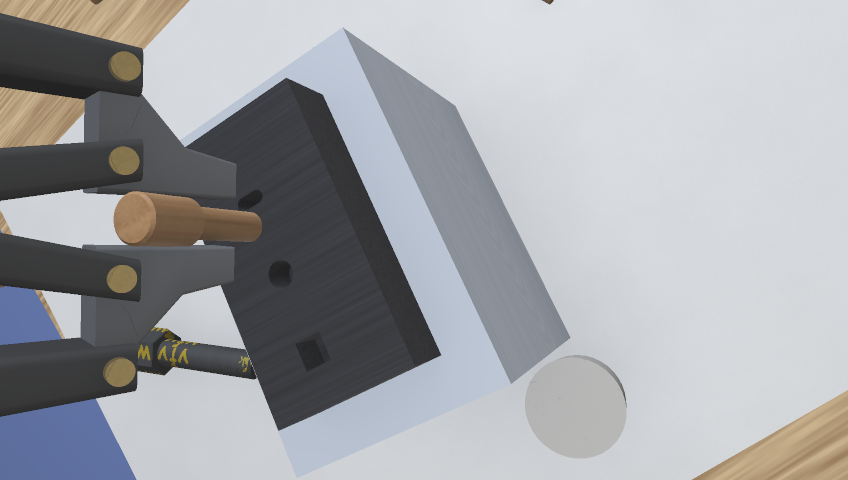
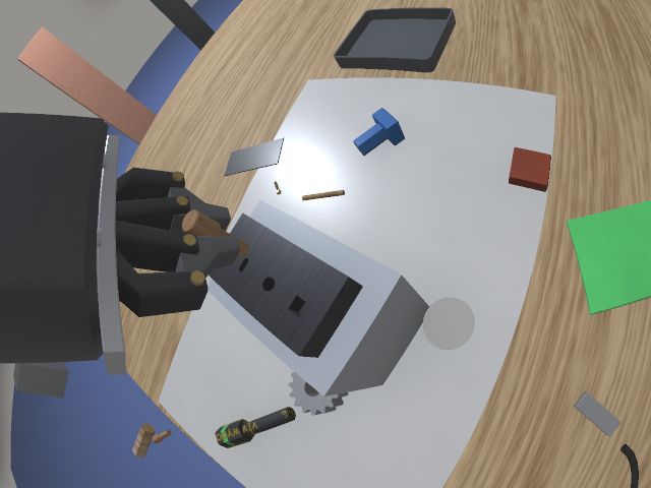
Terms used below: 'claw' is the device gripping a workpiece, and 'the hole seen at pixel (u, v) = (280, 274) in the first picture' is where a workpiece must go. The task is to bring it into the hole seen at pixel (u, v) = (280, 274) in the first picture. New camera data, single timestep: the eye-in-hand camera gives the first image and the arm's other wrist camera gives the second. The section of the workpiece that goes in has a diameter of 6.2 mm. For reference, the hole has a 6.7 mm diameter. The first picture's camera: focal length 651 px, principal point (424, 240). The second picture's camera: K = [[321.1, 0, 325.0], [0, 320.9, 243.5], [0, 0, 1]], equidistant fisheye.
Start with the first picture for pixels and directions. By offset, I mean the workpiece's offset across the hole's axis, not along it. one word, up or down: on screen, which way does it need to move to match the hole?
down
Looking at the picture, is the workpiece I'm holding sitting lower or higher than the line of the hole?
higher
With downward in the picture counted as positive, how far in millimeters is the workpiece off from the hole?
-10 mm
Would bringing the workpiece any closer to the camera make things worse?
Yes
